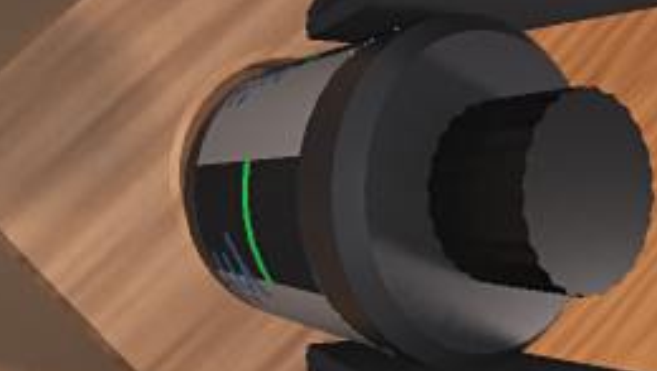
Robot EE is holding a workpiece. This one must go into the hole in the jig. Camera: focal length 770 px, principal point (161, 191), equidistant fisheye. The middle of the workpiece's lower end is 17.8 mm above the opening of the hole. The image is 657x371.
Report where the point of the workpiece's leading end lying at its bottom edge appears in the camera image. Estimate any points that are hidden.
(284, 299)
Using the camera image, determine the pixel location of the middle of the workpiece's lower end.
(294, 191)
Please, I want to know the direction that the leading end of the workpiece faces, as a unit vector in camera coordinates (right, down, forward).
[-0.30, 0.00, 0.95]
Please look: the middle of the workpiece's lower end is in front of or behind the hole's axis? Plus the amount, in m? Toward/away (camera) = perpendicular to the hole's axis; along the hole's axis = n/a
in front, 0.0069 m
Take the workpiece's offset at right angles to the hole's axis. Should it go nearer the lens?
No
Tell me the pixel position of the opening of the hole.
(298, 174)
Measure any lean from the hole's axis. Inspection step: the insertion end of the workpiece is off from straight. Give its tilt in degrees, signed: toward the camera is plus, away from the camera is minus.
7°
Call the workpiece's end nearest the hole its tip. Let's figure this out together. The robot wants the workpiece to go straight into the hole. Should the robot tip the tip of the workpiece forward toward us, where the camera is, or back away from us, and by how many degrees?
Back away from us, 7 degrees.
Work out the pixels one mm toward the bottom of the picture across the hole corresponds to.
6.1
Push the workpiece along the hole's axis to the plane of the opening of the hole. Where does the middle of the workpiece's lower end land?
(256, 186)
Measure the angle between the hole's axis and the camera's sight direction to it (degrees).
20°
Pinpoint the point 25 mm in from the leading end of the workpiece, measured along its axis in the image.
(397, 191)
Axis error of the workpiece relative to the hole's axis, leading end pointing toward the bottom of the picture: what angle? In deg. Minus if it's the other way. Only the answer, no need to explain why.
3
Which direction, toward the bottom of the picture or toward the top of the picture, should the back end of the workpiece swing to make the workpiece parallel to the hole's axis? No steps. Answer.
down
